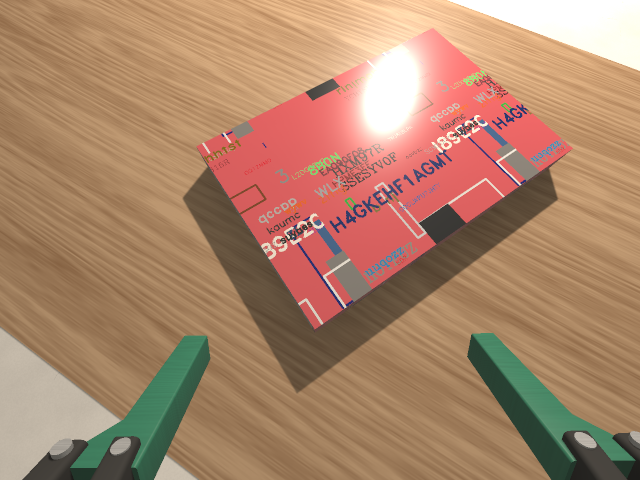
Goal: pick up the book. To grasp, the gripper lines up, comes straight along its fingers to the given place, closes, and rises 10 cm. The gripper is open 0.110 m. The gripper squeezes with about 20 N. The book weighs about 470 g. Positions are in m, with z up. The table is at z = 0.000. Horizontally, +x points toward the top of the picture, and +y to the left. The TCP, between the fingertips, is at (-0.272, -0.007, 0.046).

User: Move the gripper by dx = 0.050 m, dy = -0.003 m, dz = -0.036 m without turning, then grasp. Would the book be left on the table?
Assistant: Yes

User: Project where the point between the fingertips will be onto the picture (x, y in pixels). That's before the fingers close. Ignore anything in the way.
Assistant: (338, 259)

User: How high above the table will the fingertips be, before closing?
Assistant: 0.010 m

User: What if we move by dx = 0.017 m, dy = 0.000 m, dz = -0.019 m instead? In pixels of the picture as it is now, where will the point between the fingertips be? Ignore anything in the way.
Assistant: (336, 311)

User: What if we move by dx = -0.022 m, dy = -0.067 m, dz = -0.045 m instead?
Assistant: (460, 393)

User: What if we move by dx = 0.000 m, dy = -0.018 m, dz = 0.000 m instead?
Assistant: (382, 346)

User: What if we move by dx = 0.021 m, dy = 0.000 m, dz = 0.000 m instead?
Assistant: (338, 296)

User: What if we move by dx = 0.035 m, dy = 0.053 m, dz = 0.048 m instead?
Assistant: (181, 224)

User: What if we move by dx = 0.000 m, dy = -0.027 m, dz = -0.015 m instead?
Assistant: (395, 347)
